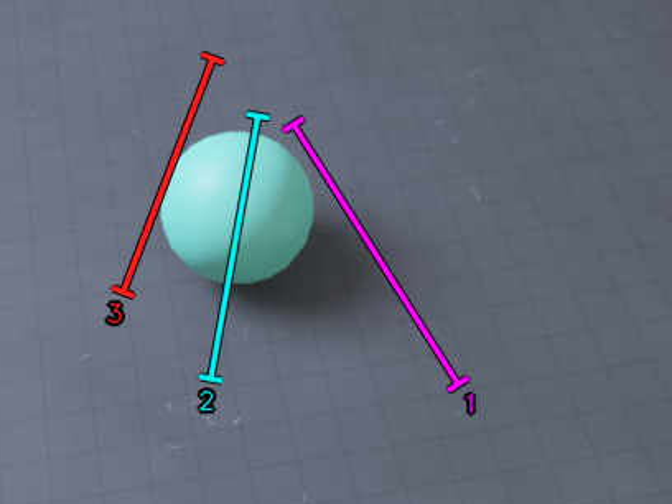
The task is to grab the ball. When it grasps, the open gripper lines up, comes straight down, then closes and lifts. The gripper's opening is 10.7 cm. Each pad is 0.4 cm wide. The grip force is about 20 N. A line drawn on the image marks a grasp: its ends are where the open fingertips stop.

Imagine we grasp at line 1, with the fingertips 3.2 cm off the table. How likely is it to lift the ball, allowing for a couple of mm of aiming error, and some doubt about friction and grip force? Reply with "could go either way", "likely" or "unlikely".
unlikely
